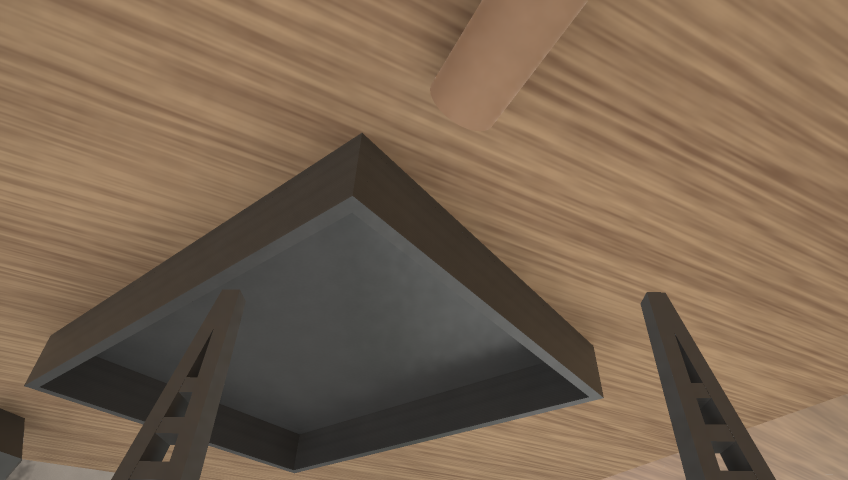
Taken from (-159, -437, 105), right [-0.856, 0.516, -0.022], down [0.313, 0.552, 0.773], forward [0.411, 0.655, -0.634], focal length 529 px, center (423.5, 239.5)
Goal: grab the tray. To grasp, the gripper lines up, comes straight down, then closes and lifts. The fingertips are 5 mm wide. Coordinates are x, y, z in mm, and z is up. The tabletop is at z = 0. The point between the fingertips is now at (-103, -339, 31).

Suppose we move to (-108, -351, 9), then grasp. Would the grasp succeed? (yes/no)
no

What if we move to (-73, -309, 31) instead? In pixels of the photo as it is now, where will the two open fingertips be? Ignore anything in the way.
(244, 367) and (566, 370)
